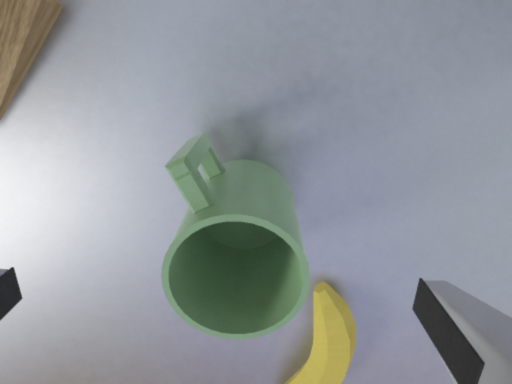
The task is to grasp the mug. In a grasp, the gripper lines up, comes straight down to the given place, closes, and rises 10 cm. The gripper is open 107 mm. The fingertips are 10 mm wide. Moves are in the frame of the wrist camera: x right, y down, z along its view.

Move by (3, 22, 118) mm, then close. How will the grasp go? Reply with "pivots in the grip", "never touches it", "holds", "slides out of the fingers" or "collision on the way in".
holds
